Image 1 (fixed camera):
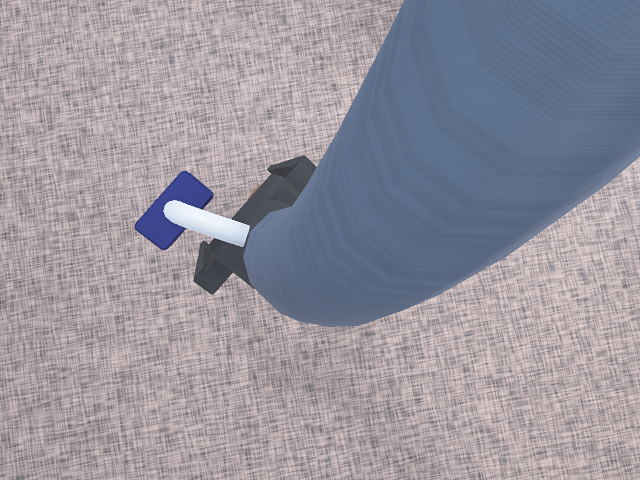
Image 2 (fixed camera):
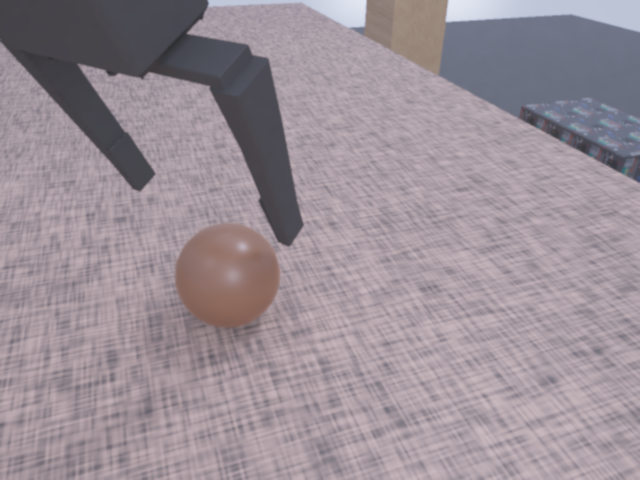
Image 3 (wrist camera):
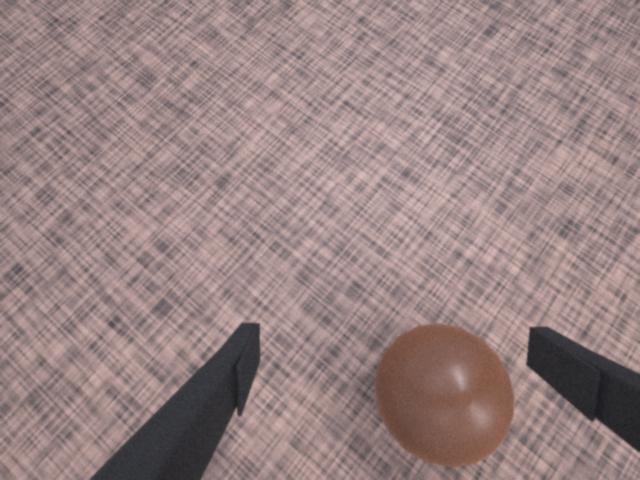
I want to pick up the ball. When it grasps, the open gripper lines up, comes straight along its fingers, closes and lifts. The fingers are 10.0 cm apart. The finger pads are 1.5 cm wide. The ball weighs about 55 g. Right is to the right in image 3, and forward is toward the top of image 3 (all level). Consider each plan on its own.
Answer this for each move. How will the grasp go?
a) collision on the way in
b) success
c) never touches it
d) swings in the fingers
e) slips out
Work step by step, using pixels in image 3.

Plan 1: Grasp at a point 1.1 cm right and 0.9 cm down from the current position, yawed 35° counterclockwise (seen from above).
Open fingertips: [313, 422] and [510, 274]
Their height above the table: 4.5 cm
Way in: clear.
The fingers overlap it by 1.3 cm from their tips.
They meet a corner or a slope.
That's too steep for friction to hold.
Answer: e

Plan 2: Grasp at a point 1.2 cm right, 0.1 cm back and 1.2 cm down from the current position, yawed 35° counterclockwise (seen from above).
Open fingertips: [316, 424] and [509, 277]
Their height above the table: 4.3 cm
Way in: clear.
The fingers overlap it by 1.6 cm from their tips.
They meet a corner or a slope.
That's too steep for friction to hold.
Answer: e
